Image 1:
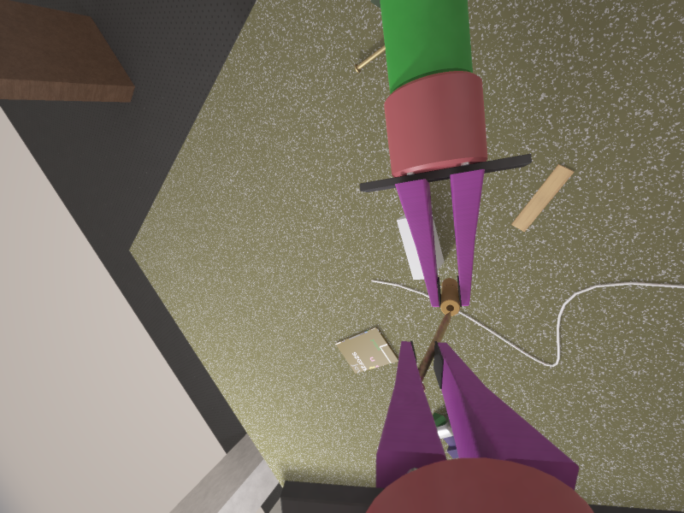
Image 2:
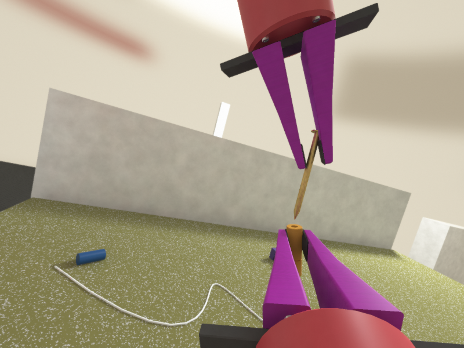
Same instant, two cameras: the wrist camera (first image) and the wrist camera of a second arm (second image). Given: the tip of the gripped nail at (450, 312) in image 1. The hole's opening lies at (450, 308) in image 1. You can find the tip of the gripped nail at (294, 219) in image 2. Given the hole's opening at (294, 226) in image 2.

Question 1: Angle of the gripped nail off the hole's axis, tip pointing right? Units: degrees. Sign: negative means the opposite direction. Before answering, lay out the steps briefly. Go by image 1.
Tip at (450, 312)
50 mm back along its center line: (429, 355)
If it were straight, that would be at (451, 354)
The difference has a component of 22.2 px left
At about 1.83 px/mm, that's 22.2 / 1.83 = 12.1 mm
Its back end leans asin(12.1 / 50) = 14° that way, so its tip points right
Answer: 14

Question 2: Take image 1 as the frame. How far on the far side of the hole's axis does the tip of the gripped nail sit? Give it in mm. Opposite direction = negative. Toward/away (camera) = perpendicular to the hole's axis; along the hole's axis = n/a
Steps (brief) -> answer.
Image 1: tip at (450, 312), hole at (450, 308)
Image 2: tip at (294, 219), hole at (294, 226)
Let g be the gap along the axis, d the offset away from image 1's camera, and s the offset to the right in image 1
s ≈ 0.0 mm
In image 1 it looks 2.7 mm out along the axis: 0.46 g + 0.89 d = 2.7
In image 2 it looks 5.8 mm out along the axis: 0.95 g + 0.32 d - 0.03 s = 5.8
Solving: g = 6.2 mm, d = -0.1 mm
Answer: -0.1

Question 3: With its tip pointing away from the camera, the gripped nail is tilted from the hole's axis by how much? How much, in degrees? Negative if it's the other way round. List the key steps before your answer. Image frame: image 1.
Tip at (450, 312)
50 mm back along its center line: (429, 355)
If it were straight, that would be at (451, 354)
The difference has a component of 5.1 px away from the camera
At about 1.49 px/mm, that's 5.1 / 1.49 = 3.4 mm
Its back end leans asin(3.4 / 50) = 4° that way, so its tip points towards the camera
Answer: -4
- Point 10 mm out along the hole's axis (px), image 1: (450, 314)
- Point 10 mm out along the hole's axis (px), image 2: (294, 215)
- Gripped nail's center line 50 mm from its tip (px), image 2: (309, 162)
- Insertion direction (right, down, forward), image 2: [0.02, 0.99, 0.10]
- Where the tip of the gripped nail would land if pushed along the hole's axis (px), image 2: (294, 226)
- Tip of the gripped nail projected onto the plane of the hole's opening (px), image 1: (450, 308)

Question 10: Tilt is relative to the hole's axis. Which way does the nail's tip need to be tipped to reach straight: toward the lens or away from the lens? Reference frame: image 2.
Away from the lens, by 5°.

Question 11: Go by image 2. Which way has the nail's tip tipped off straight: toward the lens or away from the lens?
Toward the lens, by 5°.
